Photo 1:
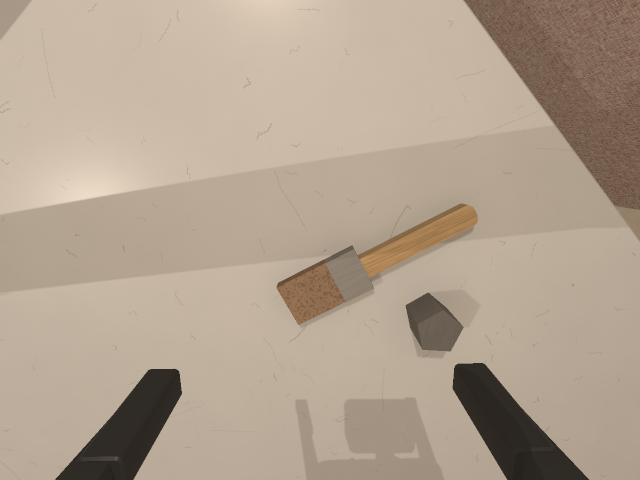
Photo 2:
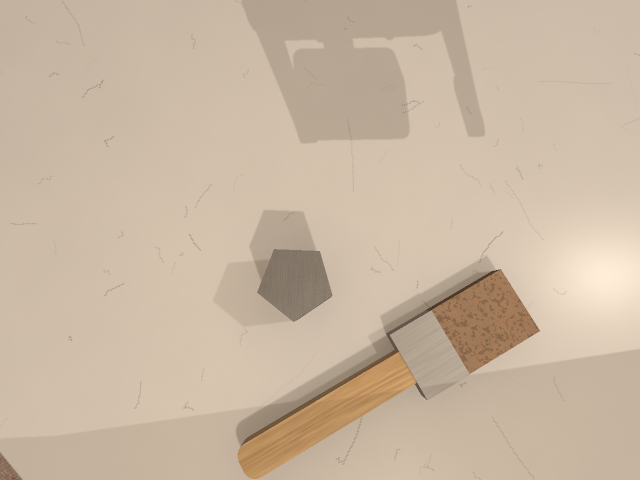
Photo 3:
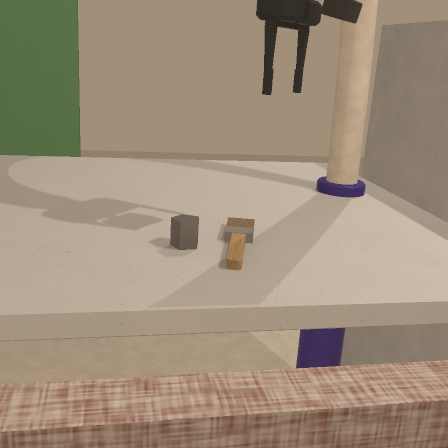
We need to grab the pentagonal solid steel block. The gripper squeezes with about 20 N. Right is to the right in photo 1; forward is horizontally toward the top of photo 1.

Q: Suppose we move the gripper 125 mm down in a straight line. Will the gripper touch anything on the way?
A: No.
